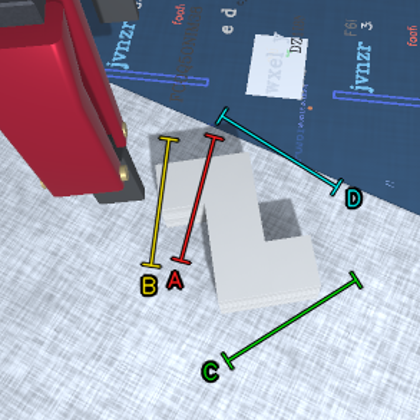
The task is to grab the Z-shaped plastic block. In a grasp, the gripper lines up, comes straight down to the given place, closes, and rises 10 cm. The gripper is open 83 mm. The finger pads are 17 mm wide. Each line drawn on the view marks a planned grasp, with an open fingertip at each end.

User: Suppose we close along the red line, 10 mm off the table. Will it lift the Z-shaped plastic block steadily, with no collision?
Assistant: Yes.
